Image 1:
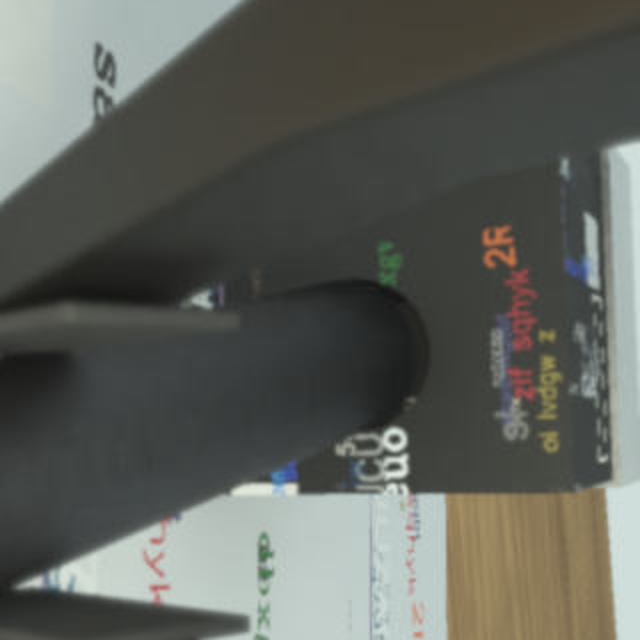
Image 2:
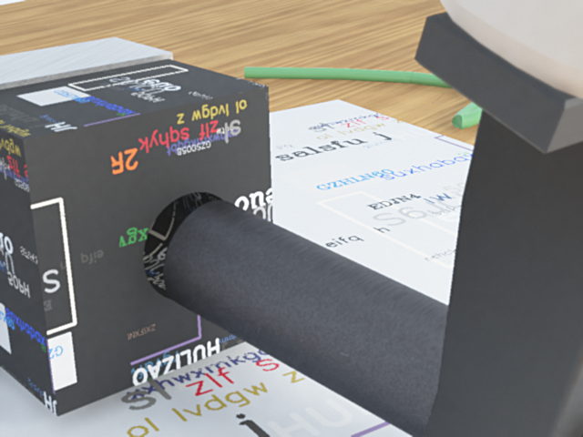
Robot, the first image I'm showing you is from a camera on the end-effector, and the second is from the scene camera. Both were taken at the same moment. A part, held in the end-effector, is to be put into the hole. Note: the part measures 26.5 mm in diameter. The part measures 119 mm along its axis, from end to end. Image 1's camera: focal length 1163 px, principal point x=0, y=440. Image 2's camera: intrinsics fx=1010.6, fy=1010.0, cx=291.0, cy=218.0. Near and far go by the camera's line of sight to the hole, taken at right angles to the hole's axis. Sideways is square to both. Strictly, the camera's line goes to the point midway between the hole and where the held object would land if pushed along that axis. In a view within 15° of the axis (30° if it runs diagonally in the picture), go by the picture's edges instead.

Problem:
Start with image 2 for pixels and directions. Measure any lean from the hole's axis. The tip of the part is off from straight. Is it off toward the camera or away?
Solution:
toward
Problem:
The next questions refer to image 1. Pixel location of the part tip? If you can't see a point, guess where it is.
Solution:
x=346, y=355
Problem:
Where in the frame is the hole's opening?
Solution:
x=352, y=355
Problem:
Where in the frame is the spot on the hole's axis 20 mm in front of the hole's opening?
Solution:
x=311, y=351
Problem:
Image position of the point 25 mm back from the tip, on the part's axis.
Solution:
x=274, y=379
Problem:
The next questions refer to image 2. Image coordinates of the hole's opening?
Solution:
x=192, y=247
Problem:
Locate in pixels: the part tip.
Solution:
x=199, y=250
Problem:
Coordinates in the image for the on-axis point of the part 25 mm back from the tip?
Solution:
x=279, y=291
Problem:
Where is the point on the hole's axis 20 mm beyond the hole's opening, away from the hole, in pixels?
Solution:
x=243, y=272
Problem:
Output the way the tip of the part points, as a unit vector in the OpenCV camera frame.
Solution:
[-0.76, -0.35, 0.55]
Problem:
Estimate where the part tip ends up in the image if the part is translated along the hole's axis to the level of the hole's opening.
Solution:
x=192, y=246
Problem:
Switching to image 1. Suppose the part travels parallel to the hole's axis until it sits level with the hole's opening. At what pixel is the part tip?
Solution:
x=352, y=355
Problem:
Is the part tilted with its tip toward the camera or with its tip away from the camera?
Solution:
It's tilted 6.5° with its tip toward the camera.
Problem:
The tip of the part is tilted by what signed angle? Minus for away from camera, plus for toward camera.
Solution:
+6.5°
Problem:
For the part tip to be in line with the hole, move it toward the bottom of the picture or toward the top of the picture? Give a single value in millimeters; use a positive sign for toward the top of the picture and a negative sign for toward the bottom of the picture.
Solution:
0.0
